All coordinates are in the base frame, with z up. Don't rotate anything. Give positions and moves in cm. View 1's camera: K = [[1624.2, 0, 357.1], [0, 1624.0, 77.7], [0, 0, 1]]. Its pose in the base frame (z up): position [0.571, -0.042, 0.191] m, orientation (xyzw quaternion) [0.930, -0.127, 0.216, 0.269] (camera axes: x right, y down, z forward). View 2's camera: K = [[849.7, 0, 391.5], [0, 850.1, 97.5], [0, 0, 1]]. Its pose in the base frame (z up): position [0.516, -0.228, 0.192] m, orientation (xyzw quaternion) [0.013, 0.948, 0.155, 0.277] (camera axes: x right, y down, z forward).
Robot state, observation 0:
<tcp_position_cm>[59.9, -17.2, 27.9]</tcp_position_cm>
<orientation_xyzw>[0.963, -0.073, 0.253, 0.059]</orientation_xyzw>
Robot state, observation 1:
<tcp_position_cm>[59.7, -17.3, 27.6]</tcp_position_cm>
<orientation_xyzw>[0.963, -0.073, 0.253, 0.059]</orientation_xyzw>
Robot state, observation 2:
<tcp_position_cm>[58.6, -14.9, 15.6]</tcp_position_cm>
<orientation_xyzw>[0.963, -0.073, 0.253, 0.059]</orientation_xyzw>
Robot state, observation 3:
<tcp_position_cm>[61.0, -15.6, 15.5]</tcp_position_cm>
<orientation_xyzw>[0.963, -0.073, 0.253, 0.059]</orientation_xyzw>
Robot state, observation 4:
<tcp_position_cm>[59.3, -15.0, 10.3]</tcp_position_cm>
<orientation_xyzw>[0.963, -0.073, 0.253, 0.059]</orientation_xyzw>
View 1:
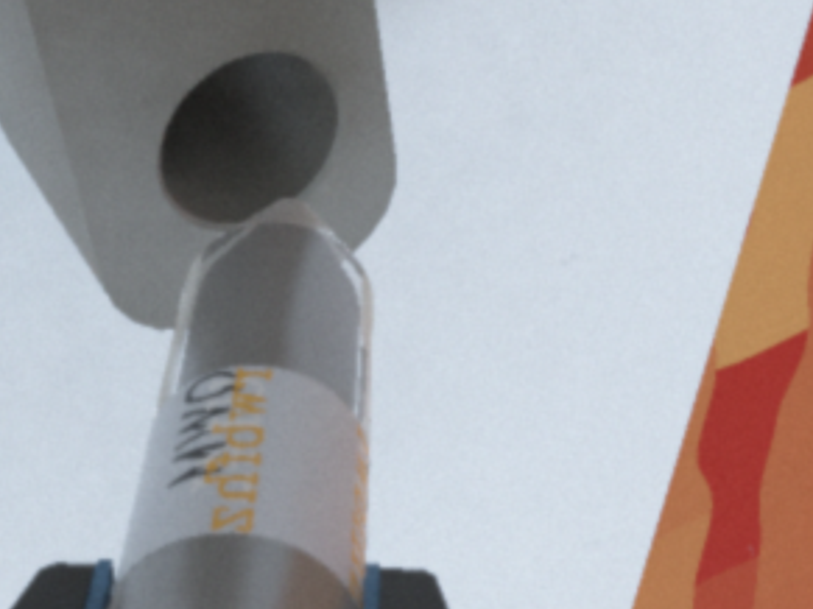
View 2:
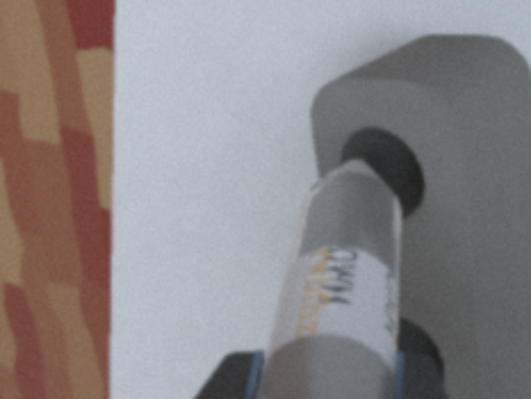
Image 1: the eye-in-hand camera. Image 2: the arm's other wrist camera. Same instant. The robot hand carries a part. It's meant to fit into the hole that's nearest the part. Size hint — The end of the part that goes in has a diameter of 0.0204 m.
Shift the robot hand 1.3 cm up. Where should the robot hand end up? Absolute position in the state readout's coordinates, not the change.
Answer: [59.3, -15.0, 11.6]

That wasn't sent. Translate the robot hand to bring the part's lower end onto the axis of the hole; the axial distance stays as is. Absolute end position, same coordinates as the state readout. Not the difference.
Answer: [59.3, -14.5, 10.3]

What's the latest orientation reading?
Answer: [0.963, -0.073, 0.253, 0.059]
